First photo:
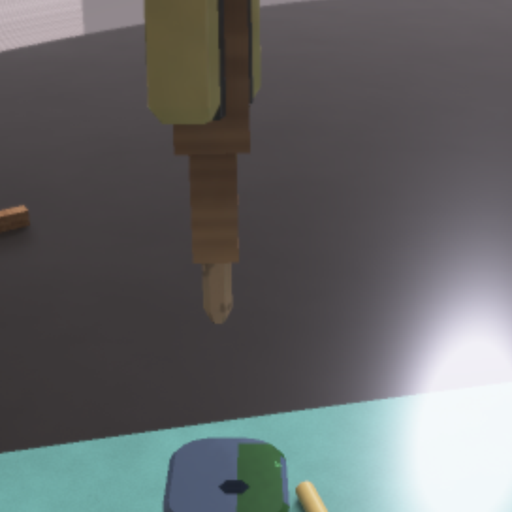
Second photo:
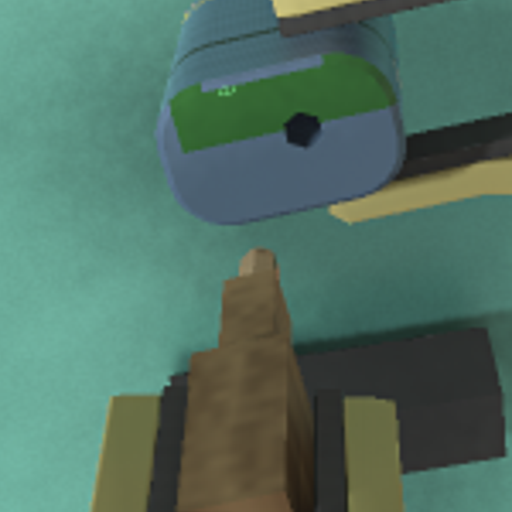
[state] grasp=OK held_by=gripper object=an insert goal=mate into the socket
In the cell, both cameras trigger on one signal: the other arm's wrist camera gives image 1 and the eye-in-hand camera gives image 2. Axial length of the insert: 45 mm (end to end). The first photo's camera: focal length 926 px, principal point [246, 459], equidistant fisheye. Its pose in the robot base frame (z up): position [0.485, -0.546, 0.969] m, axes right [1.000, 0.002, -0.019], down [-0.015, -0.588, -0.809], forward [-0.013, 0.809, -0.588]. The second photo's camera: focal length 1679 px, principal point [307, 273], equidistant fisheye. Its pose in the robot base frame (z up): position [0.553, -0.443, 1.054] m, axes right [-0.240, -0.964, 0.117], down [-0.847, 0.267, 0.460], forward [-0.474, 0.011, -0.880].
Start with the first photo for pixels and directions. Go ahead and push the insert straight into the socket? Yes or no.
No. Move the insert 0.20 cm right and 0.43 cm toward the camera. Then push it straight in.
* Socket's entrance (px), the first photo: [233, 486]
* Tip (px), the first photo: [218, 321]
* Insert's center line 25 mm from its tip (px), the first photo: [212, 134]
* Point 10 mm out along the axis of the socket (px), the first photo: [233, 422]
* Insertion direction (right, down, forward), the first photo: [-0.01, 0.88, 0.47]
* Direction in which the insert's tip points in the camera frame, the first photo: [0.02, 0.87, 0.49]
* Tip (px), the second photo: [260, 254]
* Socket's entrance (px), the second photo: [303, 130]
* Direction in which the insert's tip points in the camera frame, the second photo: [0.00, -0.49, 0.87]
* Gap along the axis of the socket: 2.27 cm
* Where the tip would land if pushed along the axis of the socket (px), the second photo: [269, 156]
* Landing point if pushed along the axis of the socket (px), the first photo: [219, 471]
